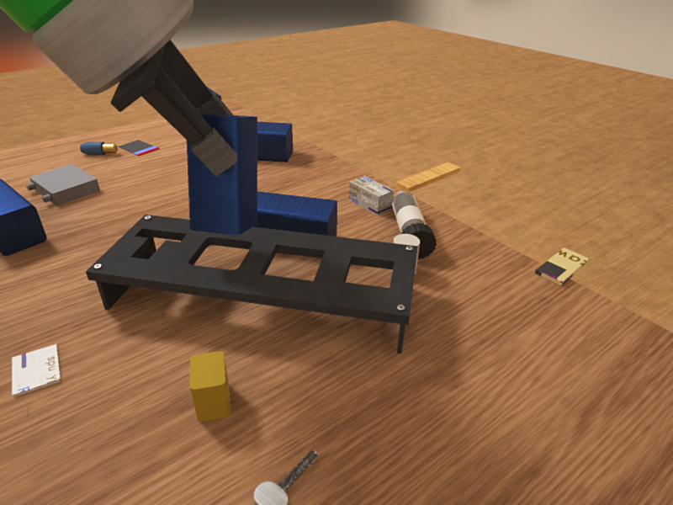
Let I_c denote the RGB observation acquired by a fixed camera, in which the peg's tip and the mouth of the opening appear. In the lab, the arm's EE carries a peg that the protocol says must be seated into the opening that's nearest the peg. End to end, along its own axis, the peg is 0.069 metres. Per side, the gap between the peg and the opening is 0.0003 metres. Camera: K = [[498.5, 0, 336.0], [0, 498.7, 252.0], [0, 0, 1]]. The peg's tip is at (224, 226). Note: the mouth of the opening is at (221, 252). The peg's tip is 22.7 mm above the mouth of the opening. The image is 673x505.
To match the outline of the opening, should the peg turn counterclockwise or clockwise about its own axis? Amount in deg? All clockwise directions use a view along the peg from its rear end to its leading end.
Counterclockwise, 1°
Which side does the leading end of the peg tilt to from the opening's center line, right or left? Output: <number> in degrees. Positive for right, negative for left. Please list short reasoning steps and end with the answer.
Leading end at (224, 226)
50 mm back along its center line: (223, 147)
If it were straight, that would be at (215, 153)
The difference has a component of 9.4 px right
At about 1.7 px/mm, that's 9.4 / 1.7 = 5.5 mm
Its rear end leans asin(5.5 / 50) = 6° that way, so its leading end points left
So: -6
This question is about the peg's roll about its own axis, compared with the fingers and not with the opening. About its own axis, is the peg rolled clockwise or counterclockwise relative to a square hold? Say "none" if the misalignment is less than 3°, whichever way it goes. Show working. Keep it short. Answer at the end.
Across its leading end, its midline runs from (200, 224) to (249, 228)
Square in the fingers, that would run from (197, 226) to (251, 226)
So it's rolled about 24° clockwise
So: Clockwise
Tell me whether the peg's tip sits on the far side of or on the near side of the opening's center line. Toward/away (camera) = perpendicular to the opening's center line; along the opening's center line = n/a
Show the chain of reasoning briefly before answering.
Leading end at (224, 226), opening at (221, 252)
Gap along the axis ≈ 22.7 mm
Pushed straight in, it lands at (228, 255)
Its miss has a component of 3.6 px to the near side
Scale that way ≈ 0.82 px/mm
Offset = 3.6 / 0.82 = 4.4 mm
So: Near side
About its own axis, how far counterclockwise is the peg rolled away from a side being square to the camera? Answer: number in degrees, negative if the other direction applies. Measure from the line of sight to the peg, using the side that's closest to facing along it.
-24
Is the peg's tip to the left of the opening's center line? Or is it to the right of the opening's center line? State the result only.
Right
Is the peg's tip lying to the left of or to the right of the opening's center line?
Right
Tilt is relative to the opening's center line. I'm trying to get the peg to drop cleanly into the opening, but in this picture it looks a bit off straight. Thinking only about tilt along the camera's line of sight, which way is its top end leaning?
Away from the camera
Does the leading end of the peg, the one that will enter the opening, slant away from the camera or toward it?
toward
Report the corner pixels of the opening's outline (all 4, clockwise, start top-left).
(207, 236), (254, 242), (236, 270), (186, 264)
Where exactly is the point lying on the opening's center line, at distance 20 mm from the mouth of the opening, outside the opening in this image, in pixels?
(217, 227)
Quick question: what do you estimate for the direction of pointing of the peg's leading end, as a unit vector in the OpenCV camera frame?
[-0.05, 0.96, 0.29]
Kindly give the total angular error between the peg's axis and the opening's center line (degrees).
17°
